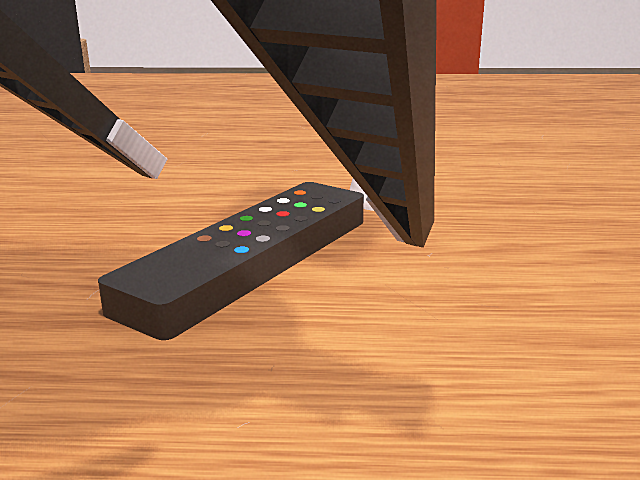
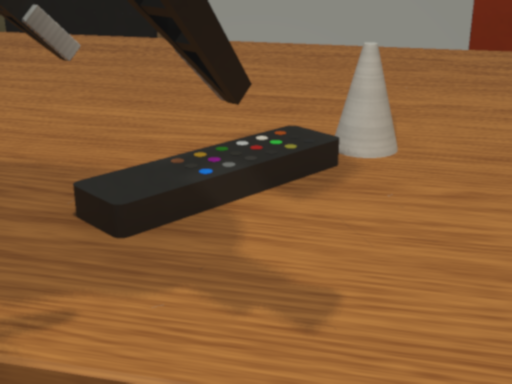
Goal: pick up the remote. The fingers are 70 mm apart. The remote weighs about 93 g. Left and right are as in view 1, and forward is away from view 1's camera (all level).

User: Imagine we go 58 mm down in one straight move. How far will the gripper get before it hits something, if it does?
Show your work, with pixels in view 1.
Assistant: Path of the gripper's tip: [269, 195] to [276, 399]
Height above the table: 98 mm to 41 mm
Nothing is in the way.
Answer: All the way
